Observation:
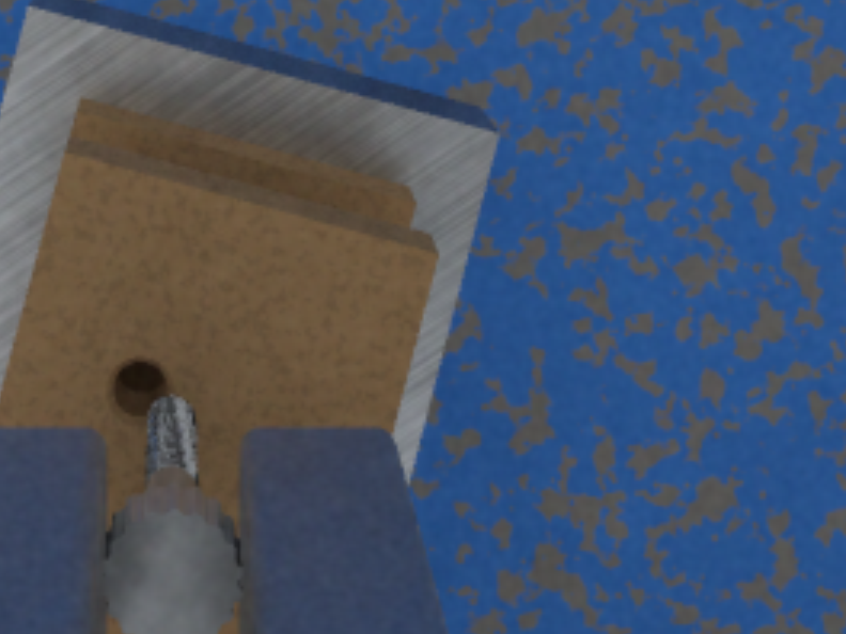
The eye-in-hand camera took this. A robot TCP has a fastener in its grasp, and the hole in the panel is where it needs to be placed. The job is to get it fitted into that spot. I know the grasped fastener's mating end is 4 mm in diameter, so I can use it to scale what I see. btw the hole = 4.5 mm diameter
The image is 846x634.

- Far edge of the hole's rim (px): (138, 419)
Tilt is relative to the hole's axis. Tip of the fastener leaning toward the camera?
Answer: Yes
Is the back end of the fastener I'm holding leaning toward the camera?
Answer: No.
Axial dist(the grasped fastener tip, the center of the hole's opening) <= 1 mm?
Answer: Yes
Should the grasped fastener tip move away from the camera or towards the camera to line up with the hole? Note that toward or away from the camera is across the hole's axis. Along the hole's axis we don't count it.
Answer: Towards
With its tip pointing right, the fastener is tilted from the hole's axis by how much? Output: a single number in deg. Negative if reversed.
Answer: -0.8
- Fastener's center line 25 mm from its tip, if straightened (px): (167, 562)
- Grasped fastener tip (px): (172, 418)
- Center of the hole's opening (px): (140, 391)
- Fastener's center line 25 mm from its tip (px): (171, 575)
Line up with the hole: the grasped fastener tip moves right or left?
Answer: Left
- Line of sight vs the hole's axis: 20.4 degrees
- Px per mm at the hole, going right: 12.3
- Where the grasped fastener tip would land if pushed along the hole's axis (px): (172, 417)
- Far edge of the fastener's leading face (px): (170, 443)
